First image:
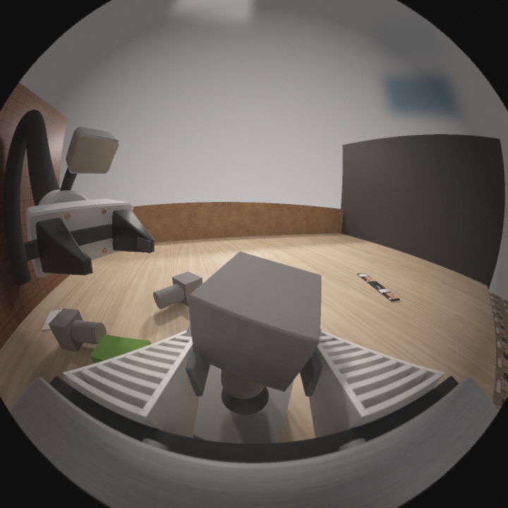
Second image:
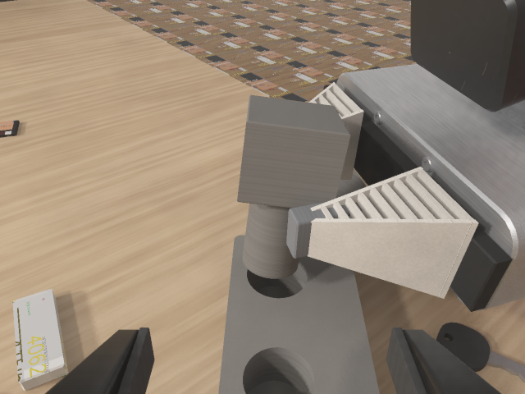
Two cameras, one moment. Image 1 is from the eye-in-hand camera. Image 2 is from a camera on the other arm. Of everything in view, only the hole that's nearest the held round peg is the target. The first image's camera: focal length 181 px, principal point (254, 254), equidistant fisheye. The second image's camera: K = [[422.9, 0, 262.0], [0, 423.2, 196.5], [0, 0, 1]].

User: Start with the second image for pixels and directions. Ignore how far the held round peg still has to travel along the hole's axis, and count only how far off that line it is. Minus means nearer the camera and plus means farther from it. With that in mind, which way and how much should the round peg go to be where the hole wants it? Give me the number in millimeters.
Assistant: +2.5 mm

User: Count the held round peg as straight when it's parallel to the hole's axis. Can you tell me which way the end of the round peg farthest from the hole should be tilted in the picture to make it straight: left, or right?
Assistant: Left

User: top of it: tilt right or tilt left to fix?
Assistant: left

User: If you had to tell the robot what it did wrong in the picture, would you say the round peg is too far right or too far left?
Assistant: I'd say it's too far left.

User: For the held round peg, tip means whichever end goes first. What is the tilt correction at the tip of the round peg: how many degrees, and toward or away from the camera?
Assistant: 10° away from the camera

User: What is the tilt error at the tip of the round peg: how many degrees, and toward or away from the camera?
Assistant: 10° toward the camera
